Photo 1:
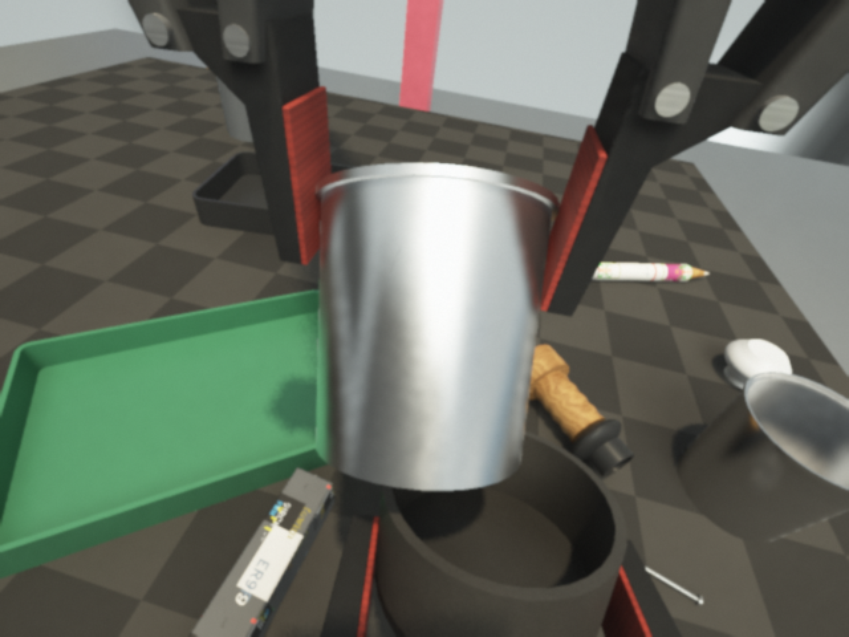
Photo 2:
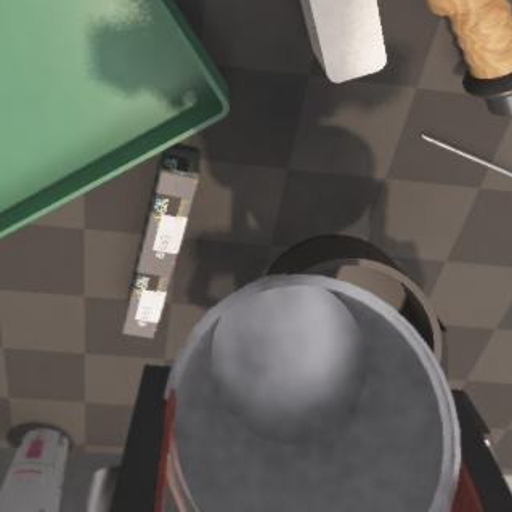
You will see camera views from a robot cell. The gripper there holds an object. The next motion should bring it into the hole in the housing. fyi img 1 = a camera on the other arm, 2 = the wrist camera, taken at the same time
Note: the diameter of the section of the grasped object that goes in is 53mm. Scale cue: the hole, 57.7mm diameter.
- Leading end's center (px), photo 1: [418, 444]
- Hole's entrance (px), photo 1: [498, 486]
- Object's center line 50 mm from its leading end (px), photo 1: [431, 255]
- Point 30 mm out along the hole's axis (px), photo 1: [518, 386]
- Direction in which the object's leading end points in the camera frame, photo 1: [-0.07, 1.00, 0.03]
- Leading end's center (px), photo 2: [287, 357]
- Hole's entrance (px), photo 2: [350, 346]
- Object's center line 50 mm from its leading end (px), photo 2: [301, 407]
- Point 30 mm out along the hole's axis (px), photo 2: [374, 399]
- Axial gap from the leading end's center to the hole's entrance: 9.5 mm
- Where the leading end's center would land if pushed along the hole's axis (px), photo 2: [285, 342]
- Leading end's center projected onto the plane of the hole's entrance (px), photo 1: [414, 473]
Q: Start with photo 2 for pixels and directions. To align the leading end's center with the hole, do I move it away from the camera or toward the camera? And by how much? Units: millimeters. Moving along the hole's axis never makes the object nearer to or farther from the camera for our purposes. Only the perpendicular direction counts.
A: Away, 8.0 mm
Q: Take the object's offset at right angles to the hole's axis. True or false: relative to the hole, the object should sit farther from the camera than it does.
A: True
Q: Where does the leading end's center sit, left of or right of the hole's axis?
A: Left
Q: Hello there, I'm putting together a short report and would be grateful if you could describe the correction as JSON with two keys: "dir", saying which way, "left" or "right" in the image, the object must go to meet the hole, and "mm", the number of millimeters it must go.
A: {"dir": "right", "mm": 21.4}
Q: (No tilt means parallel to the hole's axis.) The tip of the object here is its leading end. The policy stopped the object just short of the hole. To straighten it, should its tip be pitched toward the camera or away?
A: Its tip should be pitched toward the camera.
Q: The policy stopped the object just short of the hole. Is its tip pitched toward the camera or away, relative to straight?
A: Its tip is pitched away from the camera.
